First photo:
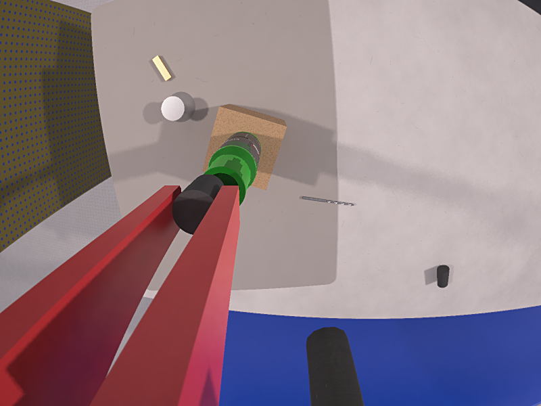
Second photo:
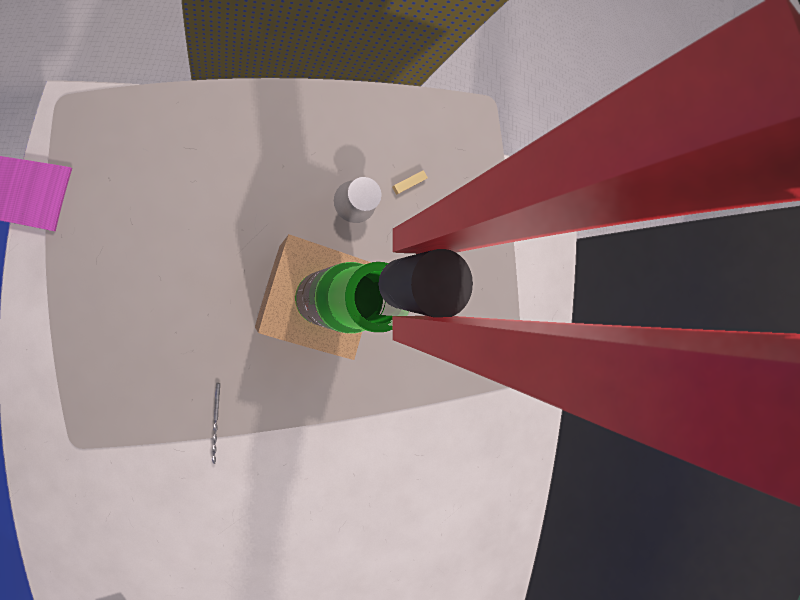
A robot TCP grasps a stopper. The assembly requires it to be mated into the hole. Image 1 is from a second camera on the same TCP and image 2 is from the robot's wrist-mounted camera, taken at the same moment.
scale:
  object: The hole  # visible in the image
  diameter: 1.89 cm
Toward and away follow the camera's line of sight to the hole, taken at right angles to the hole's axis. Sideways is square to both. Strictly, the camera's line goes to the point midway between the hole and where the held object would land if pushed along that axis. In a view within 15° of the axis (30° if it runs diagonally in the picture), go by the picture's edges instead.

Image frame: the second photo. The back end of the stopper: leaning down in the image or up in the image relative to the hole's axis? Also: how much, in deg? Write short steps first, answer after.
Tip at (402, 283)
20 mm back along its center line: (428, 283)
If it were straight, that would be at (427, 281)
The difference has a component of 2.4 px down in the image
At about 3.42 px/mm, that's 2.4 / 3.42 = 0.7 mm
Its back end leans asin(0.7 / 20) = 2° that way, so its tip points up in the image
Answer: Down, 2 degrees
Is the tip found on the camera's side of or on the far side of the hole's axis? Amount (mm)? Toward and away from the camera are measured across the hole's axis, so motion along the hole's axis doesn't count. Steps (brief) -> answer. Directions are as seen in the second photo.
The second photo: tip at (402, 283), hole at (379, 297)
The first photo: tip at (208, 190), hole at (221, 190)
Let g be the gap along the axis, d the offset away from the second photo's camera, and s the offset downward in the second photo
s ≈ -4.2 mm
In the second photo it looks 7.6 mm out along the axis: 0.32 g + 0.95 d + 0.04 s = 7.6
In the first photo it looks 3.2 mm out along the axis: 0.37 g - 0.79 d - 0.49 s = 3.2
Solving: g = 12.0 mm, d = 4.2 mm
Answer: Far side, 4.2 mm
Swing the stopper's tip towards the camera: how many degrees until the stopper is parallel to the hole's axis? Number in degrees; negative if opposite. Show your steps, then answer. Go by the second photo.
Tip at (402, 283)
20 mm back along its center line: (428, 283)
If it were straight, that would be at (427, 281)
The difference has a component of 1.4 px away from the camera
At about 3.1 px/mm, that's 1.4 / 3.1 = 0.5 mm
Its back end leans asin(0.5 / 20) = 1° that way, so its tip points towards the camera
Answer: -1
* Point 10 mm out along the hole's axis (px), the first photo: (218, 196)
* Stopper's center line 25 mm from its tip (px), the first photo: (197, 209)
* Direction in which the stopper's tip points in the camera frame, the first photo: [-0.02, -0.34, 0.94]
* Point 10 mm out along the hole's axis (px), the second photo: (389, 296)
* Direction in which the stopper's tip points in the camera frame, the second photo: [-0.38, -0.03, 0.92]
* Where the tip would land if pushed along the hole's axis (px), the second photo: (390, 284)
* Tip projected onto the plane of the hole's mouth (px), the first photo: (212, 183)
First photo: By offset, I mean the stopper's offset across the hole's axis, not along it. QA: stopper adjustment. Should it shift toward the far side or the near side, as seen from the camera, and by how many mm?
Far side, 1.0 mm
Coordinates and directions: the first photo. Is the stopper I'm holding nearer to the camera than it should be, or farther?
It's nearer than it should be.
